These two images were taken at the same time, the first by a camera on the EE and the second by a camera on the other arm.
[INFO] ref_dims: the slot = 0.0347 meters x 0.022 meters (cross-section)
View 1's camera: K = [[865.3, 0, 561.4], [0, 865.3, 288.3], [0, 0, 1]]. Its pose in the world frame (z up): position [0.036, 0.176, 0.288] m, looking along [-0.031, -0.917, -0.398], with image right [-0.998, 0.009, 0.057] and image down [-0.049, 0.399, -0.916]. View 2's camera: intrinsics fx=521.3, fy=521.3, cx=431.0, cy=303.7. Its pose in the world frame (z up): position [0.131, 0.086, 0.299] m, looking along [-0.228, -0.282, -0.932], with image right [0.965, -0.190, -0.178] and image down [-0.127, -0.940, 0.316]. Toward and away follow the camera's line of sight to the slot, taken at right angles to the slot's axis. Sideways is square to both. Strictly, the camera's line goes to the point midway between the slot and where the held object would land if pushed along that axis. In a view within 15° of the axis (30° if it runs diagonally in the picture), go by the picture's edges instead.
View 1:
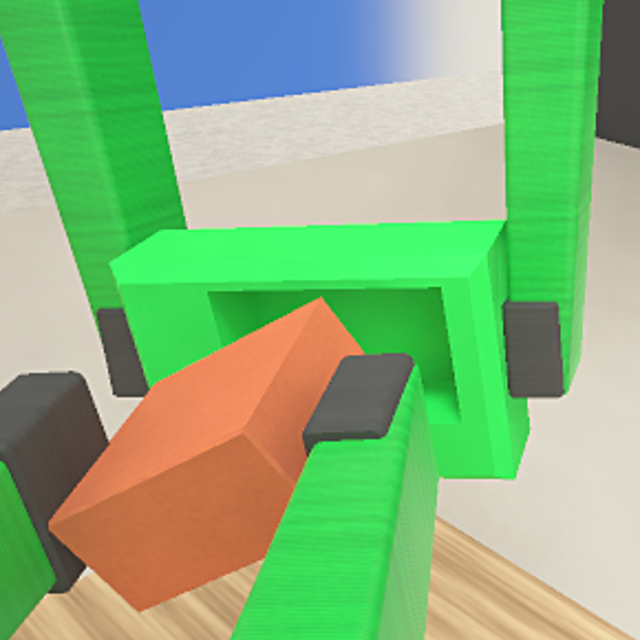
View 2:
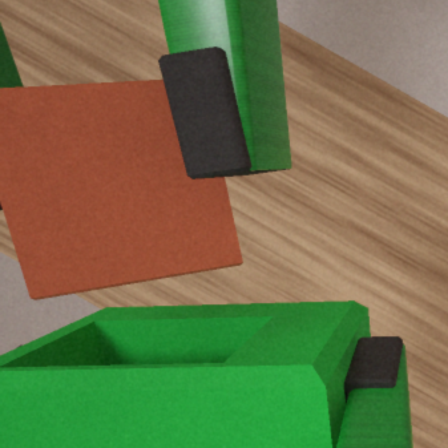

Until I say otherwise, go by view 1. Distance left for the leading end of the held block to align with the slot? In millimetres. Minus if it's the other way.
-4.7
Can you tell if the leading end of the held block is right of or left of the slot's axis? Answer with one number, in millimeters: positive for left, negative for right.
4.7
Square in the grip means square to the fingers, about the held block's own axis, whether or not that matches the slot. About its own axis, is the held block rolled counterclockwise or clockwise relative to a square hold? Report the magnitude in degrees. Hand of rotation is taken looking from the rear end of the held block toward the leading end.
24° counterclockwise
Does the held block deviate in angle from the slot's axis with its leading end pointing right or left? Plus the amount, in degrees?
7° left
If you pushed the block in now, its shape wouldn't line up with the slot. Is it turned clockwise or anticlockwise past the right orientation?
It's turned anticlockwise past it.
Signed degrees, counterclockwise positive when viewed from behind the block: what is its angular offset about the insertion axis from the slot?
+24
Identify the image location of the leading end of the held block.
x=272, y=382
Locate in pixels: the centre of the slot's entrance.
x=336, y=358
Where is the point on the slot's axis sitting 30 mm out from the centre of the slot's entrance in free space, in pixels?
x=237, y=487
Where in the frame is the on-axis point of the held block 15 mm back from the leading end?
x=230, y=454
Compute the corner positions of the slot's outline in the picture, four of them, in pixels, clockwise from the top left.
x=206, y=291, x=441, y=287, x=461, y=423, x=242, y=421
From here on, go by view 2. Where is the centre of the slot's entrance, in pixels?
x=150, y=339
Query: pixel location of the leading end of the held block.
x=150, y=276
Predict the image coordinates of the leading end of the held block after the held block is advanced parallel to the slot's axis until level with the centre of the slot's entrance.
x=164, y=344
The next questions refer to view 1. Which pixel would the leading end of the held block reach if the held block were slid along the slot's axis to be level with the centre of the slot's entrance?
x=307, y=342
